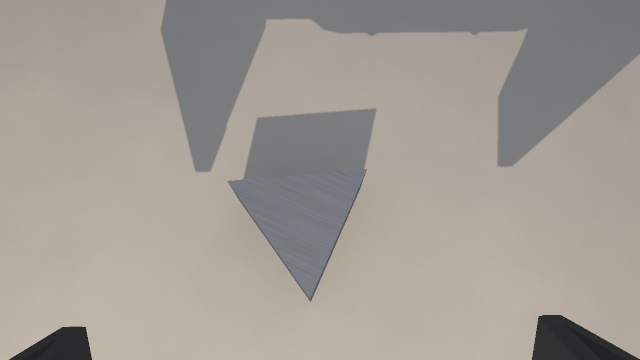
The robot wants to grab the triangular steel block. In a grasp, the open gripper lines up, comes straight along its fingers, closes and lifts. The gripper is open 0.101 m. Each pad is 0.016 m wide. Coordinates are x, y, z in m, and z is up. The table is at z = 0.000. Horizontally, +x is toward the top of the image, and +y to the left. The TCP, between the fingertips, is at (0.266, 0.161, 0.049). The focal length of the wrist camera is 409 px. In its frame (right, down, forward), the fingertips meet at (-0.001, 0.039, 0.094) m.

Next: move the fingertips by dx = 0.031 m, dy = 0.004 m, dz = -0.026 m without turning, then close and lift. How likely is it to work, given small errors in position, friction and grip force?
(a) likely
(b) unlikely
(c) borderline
b

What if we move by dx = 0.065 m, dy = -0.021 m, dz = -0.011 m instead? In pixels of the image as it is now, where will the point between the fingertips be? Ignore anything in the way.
(385, 121)

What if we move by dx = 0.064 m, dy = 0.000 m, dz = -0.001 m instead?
(315, 107)

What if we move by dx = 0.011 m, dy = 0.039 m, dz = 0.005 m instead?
(140, 300)
